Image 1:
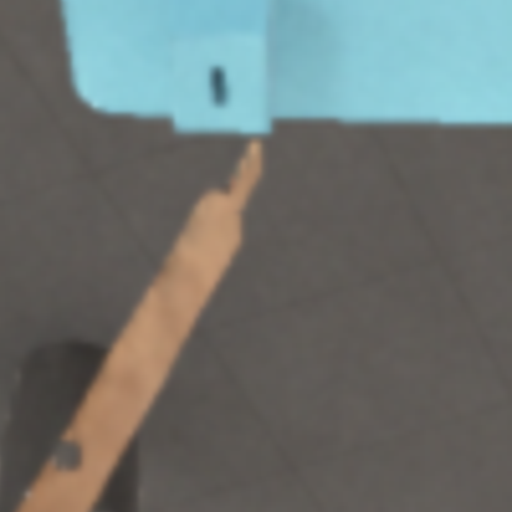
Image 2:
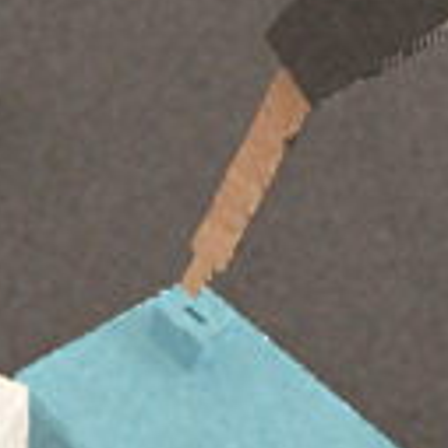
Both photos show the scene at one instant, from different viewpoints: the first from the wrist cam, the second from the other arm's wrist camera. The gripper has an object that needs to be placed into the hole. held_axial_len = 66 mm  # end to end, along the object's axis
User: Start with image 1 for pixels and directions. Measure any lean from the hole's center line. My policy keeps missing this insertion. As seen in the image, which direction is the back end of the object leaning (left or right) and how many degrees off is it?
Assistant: Left, 17 degrees
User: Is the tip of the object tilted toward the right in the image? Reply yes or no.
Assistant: yes
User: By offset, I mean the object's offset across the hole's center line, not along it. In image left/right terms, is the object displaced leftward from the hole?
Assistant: No
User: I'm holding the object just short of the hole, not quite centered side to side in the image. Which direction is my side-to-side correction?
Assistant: Leftward.
